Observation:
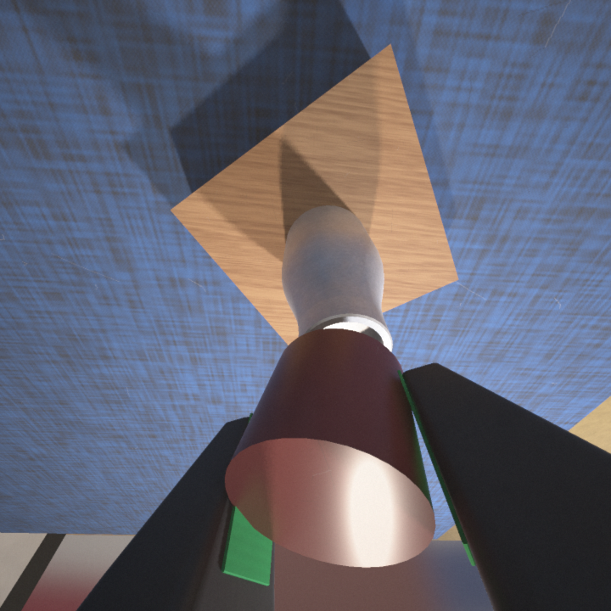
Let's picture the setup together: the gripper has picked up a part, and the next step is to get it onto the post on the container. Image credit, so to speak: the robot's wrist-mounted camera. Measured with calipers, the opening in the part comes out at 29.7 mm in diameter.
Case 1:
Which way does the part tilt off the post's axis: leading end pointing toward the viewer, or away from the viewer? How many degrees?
12° away

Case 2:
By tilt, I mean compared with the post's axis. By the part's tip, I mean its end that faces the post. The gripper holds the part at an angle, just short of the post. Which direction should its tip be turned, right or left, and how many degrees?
Left, 10 degrees

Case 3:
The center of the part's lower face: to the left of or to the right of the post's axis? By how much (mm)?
3.2 mm left

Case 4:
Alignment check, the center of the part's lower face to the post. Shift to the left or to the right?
right
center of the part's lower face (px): [338, 382]
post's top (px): [345, 352]
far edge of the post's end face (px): [349, 381]
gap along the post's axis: 9.5 mm
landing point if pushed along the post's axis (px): [334, 356]
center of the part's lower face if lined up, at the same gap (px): [349, 378]
